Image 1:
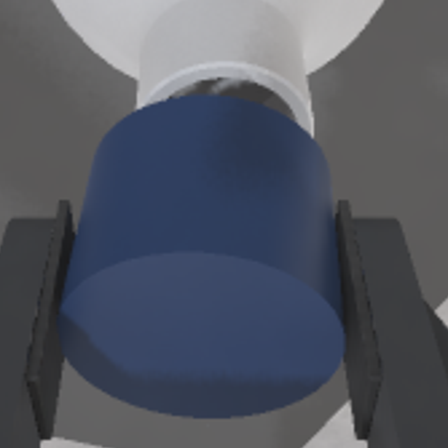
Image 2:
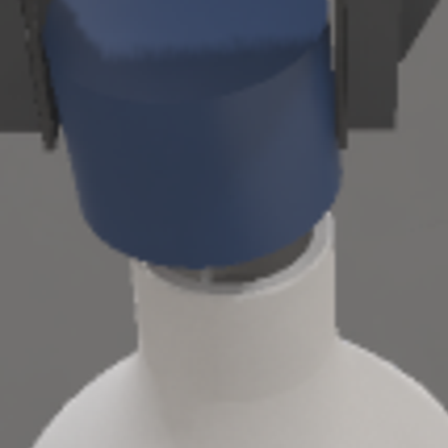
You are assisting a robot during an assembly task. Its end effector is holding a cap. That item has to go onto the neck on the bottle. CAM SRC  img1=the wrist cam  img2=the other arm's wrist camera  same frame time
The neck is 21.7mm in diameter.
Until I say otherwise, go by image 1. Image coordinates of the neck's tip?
(224, 136)
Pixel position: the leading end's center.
(210, 183)
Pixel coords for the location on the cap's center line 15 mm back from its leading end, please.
(203, 292)
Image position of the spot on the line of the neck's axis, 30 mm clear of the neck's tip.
(230, 351)
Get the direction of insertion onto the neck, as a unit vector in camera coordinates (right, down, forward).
[0.00, -0.62, 0.79]
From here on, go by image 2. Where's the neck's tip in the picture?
(230, 227)
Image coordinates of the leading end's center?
(210, 179)
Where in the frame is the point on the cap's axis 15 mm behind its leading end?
(193, 64)
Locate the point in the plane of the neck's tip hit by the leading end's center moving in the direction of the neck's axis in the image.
(214, 233)
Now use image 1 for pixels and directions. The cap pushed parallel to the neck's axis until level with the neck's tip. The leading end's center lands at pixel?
(210, 141)
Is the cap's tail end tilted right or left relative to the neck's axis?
left
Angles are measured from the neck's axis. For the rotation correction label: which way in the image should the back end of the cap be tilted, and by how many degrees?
Right, 3°
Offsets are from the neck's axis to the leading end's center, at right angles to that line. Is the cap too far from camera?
Yes
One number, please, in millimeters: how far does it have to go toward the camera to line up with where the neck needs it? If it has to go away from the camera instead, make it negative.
+0.8 mm
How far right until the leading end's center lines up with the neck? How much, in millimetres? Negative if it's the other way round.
1.7
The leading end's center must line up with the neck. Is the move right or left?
right
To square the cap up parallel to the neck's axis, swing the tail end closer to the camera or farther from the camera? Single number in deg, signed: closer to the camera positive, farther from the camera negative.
2
